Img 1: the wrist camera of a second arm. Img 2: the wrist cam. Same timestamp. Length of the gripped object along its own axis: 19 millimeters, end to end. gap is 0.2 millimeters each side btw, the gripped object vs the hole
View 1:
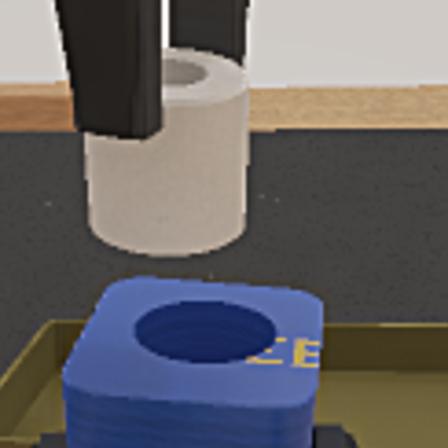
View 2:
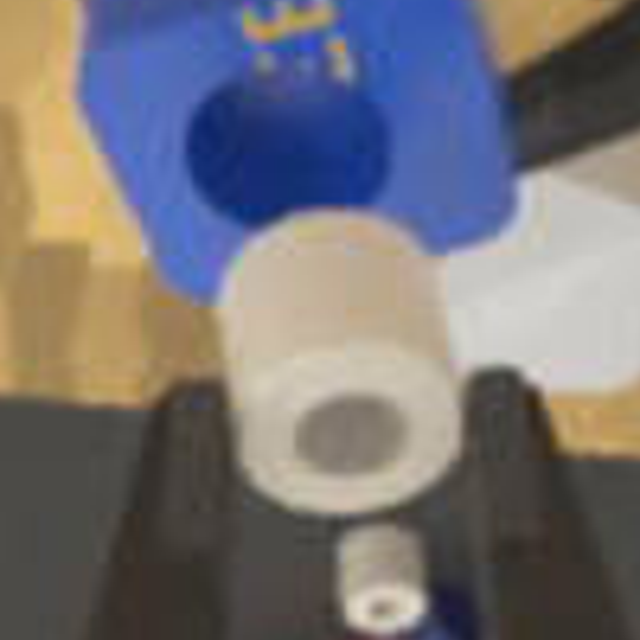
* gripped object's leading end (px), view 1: [167, 219]
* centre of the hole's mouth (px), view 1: [205, 330]
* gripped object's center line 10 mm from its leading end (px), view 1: [166, 147]
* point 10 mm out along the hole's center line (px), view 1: [206, 266]
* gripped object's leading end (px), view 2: [329, 298]
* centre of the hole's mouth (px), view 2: [289, 154]
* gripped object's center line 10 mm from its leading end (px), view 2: [341, 367]
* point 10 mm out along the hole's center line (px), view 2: [290, 217]
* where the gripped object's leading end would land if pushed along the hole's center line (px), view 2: [326, 188]
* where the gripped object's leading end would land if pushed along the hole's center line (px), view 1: [168, 334]
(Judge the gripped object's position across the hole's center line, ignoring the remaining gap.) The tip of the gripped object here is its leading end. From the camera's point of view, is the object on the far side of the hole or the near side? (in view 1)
The near side
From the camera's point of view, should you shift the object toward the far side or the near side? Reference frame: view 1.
The far side
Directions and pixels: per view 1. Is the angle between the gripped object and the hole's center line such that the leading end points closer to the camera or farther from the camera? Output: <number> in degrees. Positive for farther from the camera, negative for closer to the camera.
5
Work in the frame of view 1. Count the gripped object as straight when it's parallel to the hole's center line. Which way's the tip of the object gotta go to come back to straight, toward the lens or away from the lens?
Toward
